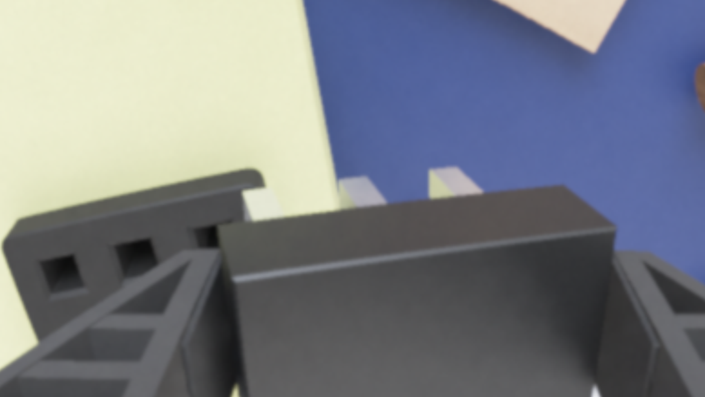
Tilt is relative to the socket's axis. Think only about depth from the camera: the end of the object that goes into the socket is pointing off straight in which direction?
Away from the camera
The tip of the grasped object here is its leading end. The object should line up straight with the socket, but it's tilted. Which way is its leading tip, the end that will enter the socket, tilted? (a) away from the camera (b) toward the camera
a
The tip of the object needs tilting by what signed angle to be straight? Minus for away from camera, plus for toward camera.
+2°
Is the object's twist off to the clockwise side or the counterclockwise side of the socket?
clockwise
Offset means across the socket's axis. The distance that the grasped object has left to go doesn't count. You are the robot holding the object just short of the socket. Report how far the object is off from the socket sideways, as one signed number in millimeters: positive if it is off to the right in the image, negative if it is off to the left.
+27.1 mm
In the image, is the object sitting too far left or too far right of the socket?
Right
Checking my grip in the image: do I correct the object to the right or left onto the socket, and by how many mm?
Left, 27.1 mm
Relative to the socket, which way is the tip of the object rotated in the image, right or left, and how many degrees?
Left, 11 degrees
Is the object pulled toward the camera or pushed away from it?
pulled
